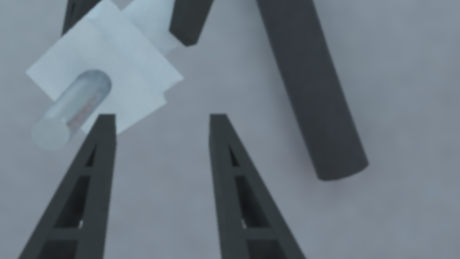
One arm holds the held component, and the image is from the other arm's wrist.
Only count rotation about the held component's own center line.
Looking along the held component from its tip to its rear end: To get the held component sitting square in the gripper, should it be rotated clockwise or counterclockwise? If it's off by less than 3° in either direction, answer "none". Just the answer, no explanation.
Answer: Clockwise
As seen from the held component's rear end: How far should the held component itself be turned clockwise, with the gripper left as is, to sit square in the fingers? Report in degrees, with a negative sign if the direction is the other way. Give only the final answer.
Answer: -18
